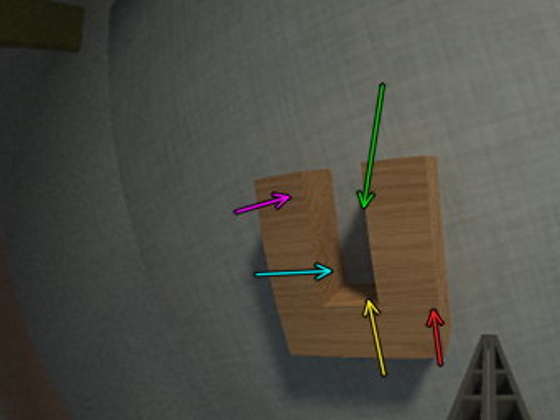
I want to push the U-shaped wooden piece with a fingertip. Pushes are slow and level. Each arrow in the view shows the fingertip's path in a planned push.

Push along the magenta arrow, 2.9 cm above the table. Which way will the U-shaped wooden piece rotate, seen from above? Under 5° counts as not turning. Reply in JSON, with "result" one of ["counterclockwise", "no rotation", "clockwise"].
{"result": "clockwise"}
